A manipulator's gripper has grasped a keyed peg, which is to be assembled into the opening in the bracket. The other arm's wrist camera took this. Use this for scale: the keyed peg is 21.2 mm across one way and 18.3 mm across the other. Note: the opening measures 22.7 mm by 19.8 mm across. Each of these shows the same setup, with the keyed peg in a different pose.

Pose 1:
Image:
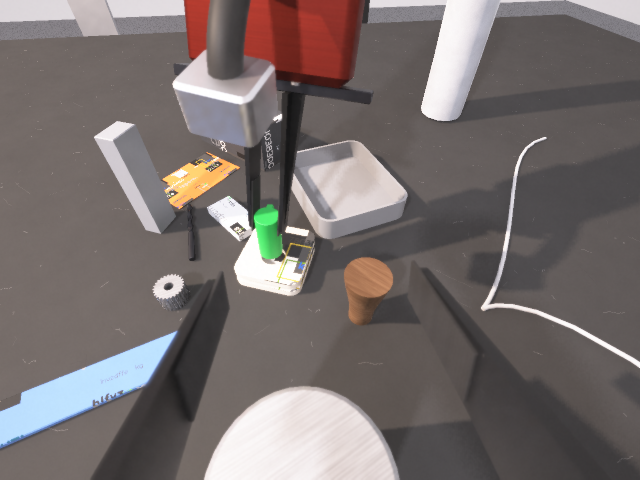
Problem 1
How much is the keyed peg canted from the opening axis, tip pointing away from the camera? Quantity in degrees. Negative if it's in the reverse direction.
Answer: 1
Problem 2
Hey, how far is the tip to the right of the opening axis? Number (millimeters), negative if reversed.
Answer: -1.2
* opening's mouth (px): (273, 254)
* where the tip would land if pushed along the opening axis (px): (272, 257)
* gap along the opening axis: 9.0 mm

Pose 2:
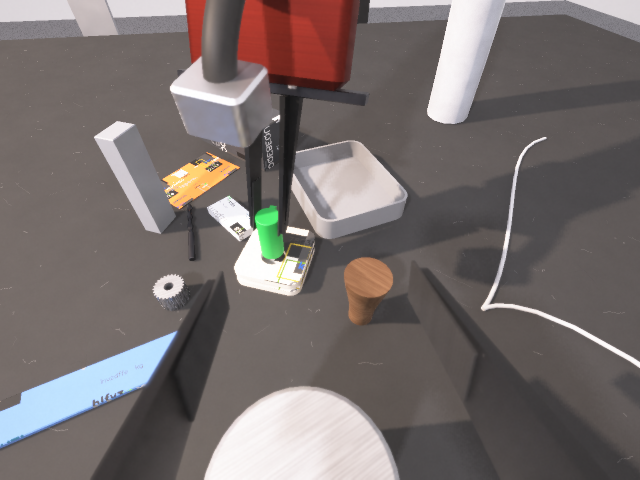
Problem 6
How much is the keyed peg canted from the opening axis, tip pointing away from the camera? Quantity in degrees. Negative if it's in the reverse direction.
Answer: 0
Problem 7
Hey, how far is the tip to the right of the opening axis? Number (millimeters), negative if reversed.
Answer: 0.0
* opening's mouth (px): (273, 254)
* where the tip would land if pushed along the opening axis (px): (273, 254)
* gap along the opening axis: 5.1 mm

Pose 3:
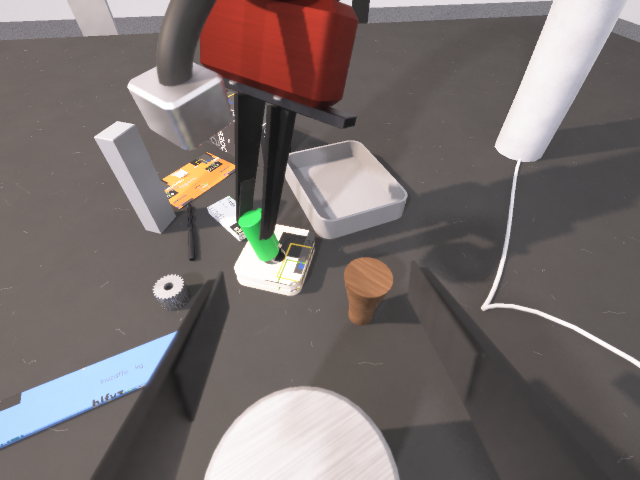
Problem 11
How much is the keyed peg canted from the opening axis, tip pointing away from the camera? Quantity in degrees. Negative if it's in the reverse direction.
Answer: -6
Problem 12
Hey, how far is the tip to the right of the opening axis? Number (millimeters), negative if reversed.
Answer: -3.9
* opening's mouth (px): (273, 254)
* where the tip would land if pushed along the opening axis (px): (268, 255)
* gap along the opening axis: 2.6 mm

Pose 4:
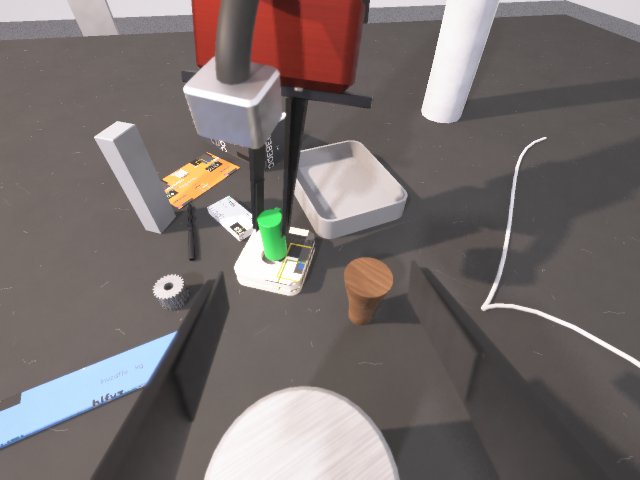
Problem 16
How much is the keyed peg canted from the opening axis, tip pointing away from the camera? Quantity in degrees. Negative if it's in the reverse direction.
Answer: 0
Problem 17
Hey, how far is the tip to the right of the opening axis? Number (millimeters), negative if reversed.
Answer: 2.4
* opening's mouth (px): (273, 254)
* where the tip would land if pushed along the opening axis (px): (276, 255)
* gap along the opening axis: 4.4 mm

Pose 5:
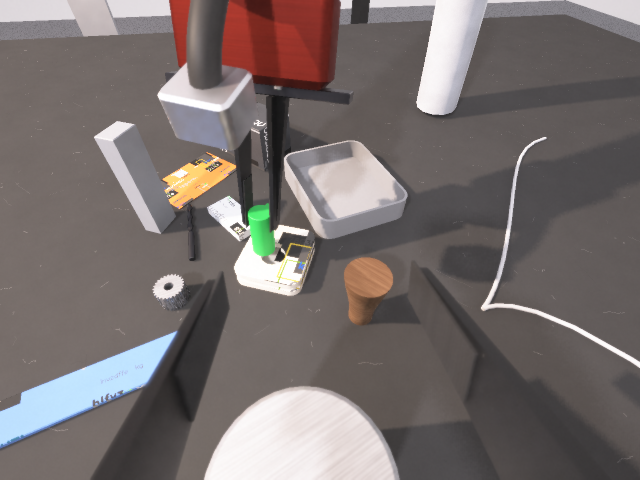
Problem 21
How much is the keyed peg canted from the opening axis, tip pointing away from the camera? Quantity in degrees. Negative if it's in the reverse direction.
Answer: -3
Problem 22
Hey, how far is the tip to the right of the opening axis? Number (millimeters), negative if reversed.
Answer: -6.6
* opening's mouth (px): (273, 254)
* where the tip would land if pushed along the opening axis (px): (264, 250)
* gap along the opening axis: 2.3 mm

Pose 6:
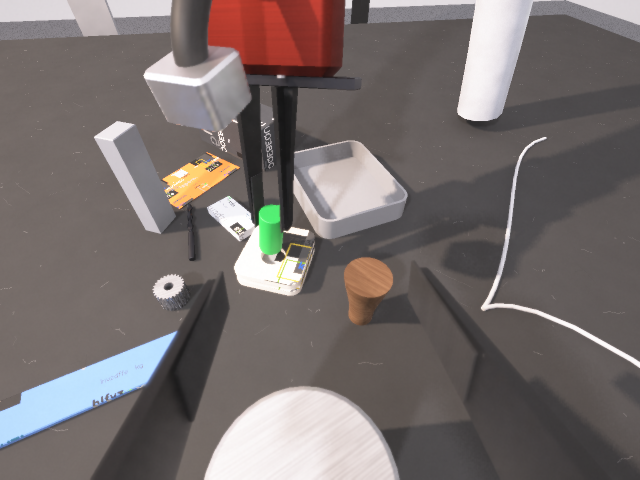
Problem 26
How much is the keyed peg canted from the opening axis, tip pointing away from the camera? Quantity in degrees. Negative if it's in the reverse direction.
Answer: 5
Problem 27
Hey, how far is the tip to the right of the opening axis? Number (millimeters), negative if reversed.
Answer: -1.1
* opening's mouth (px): (273, 254)
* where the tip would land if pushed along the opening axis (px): (271, 252)
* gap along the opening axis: 8.5 mm

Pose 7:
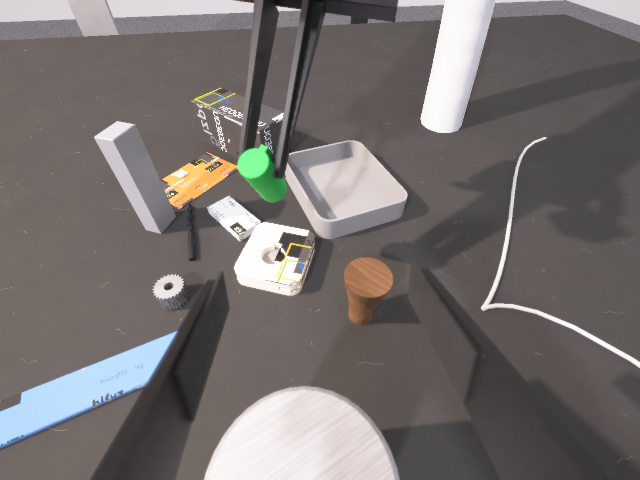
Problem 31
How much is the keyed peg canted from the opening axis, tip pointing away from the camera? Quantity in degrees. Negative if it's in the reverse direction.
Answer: 26
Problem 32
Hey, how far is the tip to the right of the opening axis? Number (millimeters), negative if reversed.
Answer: 6.6
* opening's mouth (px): (273, 254)
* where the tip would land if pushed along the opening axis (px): (281, 253)
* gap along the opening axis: 67.0 mm

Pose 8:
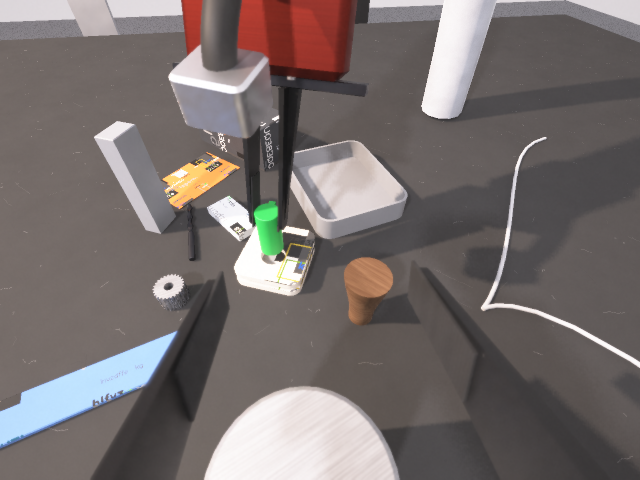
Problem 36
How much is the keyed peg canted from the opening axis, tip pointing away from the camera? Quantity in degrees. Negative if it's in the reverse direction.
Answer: 0
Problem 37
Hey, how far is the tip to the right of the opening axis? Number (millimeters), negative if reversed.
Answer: 0.0
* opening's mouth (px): (273, 254)
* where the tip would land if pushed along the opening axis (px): (273, 254)
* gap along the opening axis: 9.5 mm
